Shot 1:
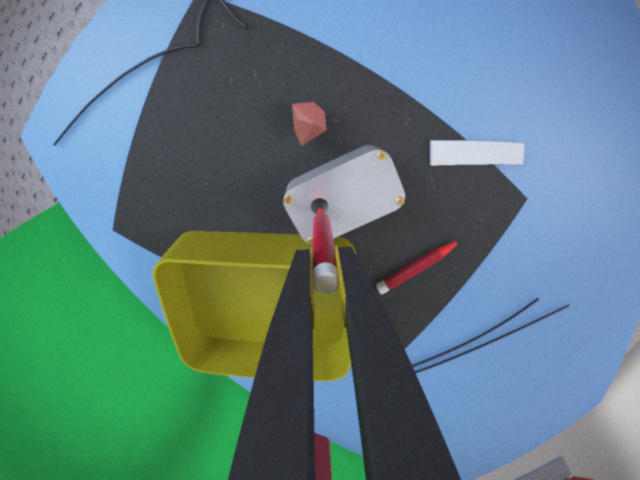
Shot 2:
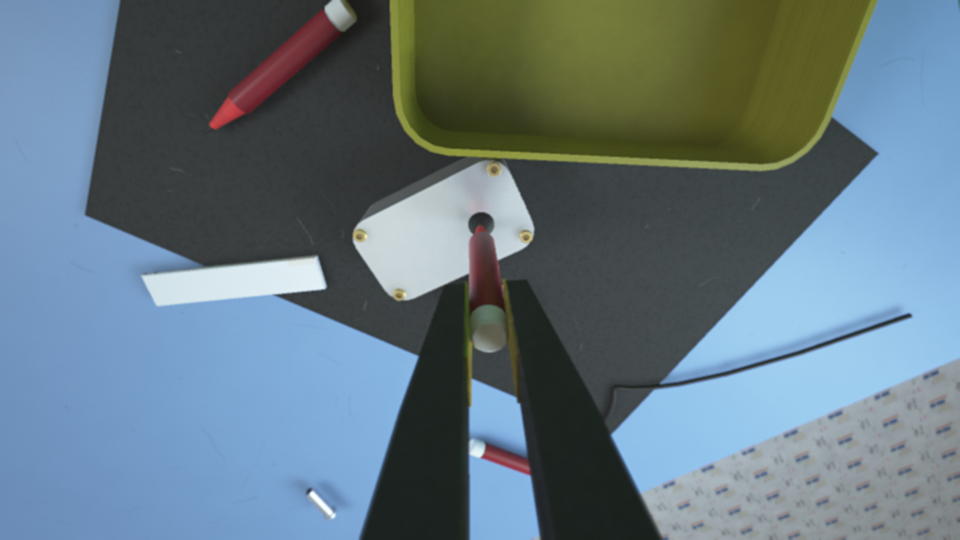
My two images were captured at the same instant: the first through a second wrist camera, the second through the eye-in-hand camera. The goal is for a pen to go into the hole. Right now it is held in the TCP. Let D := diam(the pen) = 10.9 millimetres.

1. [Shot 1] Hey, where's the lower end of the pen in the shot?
(320, 208)

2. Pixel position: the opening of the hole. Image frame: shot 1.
(319, 206)

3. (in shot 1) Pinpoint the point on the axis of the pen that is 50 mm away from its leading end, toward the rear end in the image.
(322, 240)

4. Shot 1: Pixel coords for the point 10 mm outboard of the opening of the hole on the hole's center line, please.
(319, 211)

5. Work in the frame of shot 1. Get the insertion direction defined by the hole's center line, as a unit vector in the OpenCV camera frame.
[-0.03, -0.44, 0.90]

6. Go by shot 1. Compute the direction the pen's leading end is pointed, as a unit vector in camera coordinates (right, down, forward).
[-0.02, -0.44, 0.90]

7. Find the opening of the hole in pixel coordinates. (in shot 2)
(481, 224)

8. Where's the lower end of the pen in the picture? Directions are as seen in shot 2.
(480, 224)

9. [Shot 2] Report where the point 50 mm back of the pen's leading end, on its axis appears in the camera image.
(484, 271)

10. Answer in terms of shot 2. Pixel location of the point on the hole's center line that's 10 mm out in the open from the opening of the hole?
(481, 232)

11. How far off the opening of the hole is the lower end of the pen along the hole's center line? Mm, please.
1 mm

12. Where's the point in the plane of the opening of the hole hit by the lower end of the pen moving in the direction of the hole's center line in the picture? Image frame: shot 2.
(480, 223)

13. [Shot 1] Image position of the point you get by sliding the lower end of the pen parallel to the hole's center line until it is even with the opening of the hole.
(320, 207)

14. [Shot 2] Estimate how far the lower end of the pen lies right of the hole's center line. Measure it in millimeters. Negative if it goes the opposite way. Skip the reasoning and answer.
-1

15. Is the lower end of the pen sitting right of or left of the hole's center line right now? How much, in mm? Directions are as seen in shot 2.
left, 1 mm

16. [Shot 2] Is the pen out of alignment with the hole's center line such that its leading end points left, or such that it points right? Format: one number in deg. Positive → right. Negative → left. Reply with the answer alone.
-0.1

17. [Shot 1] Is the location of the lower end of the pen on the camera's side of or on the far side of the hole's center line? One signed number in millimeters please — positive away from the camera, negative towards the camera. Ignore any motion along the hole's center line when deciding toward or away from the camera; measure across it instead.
1
